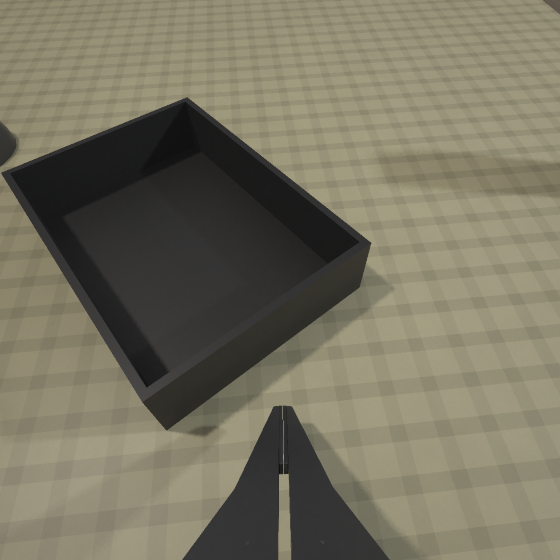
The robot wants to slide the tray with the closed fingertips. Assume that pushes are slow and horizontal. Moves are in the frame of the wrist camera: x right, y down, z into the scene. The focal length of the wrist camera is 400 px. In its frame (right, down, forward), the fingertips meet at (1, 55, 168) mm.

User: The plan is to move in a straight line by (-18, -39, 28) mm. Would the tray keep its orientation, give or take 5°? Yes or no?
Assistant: Yes
